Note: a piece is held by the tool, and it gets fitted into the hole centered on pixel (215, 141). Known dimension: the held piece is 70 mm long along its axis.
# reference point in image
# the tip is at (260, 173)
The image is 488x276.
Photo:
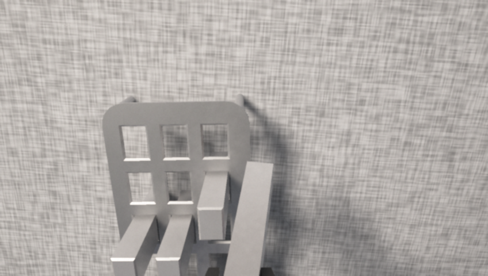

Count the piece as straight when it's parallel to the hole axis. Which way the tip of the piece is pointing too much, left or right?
It points too much to the right.
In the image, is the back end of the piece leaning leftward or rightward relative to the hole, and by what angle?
Leftward, 6.6°
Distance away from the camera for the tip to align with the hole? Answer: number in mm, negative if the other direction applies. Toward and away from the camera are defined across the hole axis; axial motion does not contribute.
-5.1
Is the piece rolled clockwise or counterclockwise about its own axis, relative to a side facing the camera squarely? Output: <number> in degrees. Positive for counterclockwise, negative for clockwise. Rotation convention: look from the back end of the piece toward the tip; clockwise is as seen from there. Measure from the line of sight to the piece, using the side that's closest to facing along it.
+6.0
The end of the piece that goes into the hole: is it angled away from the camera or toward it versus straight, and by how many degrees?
Toward the camera, 24.8°
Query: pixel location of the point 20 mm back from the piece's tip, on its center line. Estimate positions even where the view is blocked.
(254, 209)
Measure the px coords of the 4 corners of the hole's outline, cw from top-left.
(202, 125), (226, 125), (227, 157), (204, 157)
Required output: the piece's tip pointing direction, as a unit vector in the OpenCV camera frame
[0.16, -0.68, 0.72]
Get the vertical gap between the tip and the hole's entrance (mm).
24.4 mm
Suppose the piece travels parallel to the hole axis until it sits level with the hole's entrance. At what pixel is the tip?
(258, 154)
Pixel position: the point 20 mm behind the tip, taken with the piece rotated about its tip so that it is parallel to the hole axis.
(262, 194)
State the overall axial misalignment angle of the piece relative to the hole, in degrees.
25.6°
